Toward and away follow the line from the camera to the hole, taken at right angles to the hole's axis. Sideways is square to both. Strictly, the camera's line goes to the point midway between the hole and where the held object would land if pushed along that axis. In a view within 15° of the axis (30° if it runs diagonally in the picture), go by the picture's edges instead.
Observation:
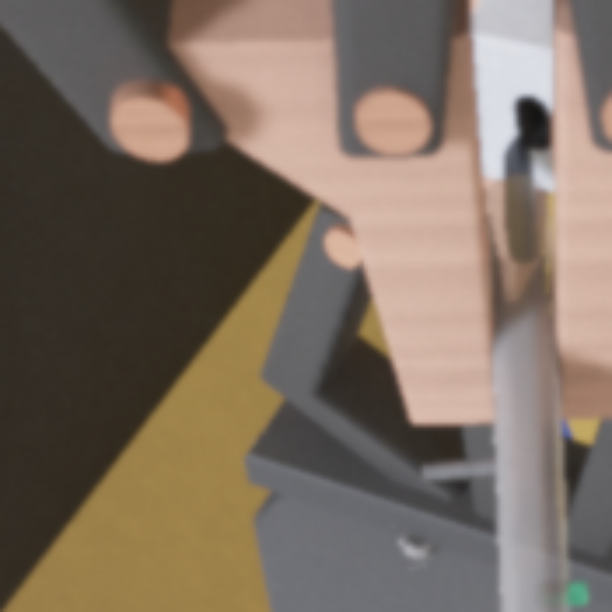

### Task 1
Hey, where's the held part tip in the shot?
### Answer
[517, 146]

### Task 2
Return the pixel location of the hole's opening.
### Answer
[533, 123]

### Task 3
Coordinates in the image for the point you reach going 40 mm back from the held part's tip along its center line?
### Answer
[533, 525]

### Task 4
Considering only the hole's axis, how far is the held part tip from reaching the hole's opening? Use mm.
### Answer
1.2 mm

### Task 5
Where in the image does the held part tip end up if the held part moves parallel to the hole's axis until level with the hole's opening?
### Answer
[522, 137]

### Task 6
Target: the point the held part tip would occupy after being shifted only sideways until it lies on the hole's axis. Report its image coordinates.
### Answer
[528, 133]

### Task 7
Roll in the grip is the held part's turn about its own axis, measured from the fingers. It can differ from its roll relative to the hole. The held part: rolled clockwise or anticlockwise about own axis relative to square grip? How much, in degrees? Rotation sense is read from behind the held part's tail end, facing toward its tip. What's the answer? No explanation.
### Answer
Anticlockwise, 5.8°

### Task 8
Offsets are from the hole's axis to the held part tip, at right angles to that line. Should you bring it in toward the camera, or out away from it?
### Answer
In toward the camera

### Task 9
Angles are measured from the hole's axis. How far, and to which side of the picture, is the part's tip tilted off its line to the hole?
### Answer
20.6° to the left

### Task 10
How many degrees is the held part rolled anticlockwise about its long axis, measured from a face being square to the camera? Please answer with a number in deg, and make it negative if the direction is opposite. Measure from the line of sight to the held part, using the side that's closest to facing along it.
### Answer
5.8
